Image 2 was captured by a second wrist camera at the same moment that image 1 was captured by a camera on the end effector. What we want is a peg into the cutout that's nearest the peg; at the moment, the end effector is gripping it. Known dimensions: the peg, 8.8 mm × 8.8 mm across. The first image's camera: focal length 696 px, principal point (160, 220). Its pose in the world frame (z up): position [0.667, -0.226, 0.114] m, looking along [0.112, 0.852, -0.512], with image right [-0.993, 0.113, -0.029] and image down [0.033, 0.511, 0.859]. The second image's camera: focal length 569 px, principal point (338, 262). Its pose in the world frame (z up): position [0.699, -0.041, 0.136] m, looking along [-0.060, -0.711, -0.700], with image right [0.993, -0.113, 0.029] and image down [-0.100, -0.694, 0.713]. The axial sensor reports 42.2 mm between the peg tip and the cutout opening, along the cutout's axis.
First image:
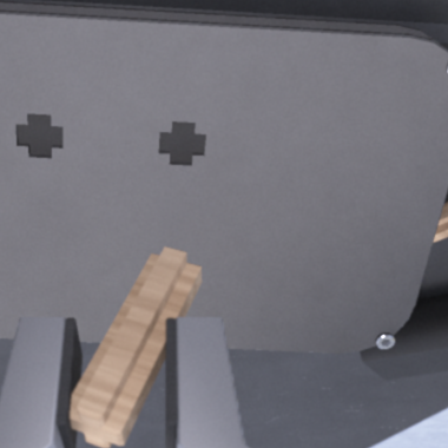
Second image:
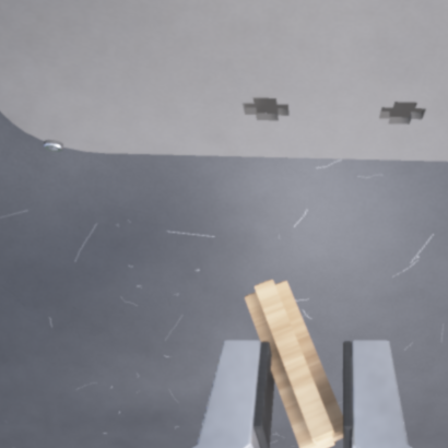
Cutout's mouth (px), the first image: (182, 144)
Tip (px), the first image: (177, 265)
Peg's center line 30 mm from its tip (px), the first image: (98, 418)
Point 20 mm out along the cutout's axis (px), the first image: (185, 184)
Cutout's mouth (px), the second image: (266, 109)
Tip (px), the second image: (266, 291)
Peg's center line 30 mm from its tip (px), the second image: (321, 432)
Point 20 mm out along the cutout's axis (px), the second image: (263, 193)
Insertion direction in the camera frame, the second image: [0.00, -0.97, 0.24]
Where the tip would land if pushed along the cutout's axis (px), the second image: (272, 99)
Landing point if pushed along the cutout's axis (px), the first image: (173, 161)

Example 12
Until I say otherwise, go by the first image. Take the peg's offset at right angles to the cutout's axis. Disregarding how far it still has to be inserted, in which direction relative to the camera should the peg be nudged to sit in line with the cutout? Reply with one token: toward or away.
toward

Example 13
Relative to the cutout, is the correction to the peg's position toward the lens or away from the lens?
Toward the lens

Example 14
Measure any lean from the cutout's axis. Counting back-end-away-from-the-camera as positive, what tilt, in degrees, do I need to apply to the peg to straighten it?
-15 degrees

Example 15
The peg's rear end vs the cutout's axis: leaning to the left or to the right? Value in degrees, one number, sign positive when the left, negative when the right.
23

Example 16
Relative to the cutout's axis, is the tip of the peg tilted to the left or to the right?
Right

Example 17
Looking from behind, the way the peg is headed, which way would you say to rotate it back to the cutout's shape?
Clockwise.

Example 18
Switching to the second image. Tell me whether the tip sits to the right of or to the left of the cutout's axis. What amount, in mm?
Right, 1 mm

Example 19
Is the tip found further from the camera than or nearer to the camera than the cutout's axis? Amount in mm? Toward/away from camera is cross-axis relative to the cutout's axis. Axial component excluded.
Nearer, 4 mm
